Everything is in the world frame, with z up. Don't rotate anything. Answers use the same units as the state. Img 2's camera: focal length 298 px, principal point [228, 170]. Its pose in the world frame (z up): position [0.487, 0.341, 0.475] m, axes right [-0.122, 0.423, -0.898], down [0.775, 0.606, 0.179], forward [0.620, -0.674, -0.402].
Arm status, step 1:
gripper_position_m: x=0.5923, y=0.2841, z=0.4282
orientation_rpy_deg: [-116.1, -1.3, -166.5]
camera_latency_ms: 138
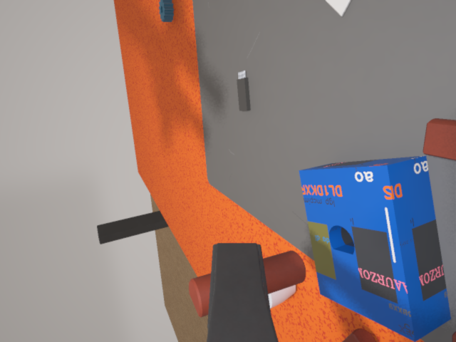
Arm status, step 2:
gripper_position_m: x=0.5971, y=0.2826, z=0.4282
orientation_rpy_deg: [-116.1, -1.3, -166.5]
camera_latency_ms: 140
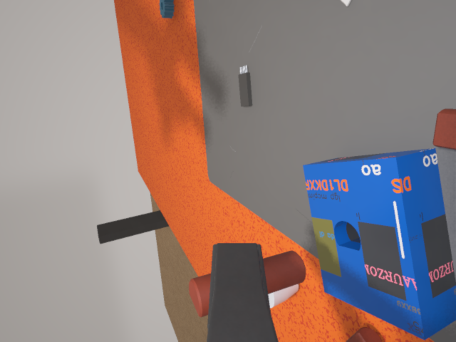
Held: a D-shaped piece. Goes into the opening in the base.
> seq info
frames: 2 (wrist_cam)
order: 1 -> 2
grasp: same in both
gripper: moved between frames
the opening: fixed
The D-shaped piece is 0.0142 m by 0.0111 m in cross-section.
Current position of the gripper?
x=0.5971, y=0.2826, z=0.4282

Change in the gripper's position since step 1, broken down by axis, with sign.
x=0.0048, y=-0.0015, z=0.0000

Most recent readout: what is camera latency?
140 ms

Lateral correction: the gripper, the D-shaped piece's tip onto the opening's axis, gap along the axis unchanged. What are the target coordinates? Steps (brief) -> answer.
Now at x=0.5971, y=0.2826, z=0.4282
Move by x=-0.0057, y=-0.0017, z=0.0000
x: 0.5971 - 0.0057 = 0.5914
y: 0.2826 - 0.0017 = 0.2809
z: 0.4282 + 0.0000 = 0.4282
Final answer: x=0.5914, y=0.2809, z=0.4282
